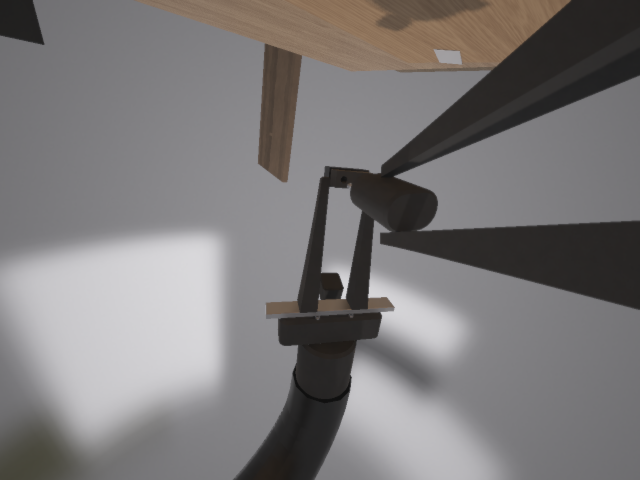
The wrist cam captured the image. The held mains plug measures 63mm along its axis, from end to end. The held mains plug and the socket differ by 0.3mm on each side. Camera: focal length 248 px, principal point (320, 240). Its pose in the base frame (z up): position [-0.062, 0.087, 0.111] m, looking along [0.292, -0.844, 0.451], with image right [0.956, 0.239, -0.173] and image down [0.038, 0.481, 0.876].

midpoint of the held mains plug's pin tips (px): (361, 185)
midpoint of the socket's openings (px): (355, 180)
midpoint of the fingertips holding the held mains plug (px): (384, 205)
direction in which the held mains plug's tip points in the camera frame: [-0.27, -0.42, 0.87]
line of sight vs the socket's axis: 21°
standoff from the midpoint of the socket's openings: 10.6 mm
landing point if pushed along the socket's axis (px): (356, 183)
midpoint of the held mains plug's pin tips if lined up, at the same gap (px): (360, 182)
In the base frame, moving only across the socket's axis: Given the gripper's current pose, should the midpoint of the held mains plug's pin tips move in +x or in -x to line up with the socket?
-x
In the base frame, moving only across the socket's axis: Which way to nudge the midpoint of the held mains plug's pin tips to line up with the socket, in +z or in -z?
-z
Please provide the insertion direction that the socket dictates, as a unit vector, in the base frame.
[0.05, -0.99, 0.16]
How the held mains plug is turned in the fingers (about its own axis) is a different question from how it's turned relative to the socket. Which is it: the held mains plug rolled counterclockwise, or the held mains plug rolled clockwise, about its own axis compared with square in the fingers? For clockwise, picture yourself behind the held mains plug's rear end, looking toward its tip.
counterclockwise
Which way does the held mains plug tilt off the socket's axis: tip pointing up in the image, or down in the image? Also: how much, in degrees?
4° up
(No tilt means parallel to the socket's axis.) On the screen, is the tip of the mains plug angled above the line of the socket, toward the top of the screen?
Yes
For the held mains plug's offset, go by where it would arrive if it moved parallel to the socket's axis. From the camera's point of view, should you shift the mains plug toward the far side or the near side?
The near side
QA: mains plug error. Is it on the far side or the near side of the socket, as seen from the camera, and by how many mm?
Far side, 1.6 mm
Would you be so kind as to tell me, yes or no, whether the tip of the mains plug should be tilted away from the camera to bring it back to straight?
Yes
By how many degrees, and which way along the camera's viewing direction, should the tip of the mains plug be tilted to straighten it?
5° away from the camera
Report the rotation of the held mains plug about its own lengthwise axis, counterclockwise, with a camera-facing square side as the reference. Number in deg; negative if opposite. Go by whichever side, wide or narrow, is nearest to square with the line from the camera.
28
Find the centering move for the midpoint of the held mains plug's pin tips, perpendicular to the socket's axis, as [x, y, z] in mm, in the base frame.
[-1.3, -0.4, -1.9]
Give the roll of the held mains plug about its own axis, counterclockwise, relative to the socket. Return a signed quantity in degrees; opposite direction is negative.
6
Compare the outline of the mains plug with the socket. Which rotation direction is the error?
Counterclockwise
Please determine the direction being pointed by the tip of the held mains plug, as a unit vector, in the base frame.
[-0.02, -1.00, 0.07]
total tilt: 6°
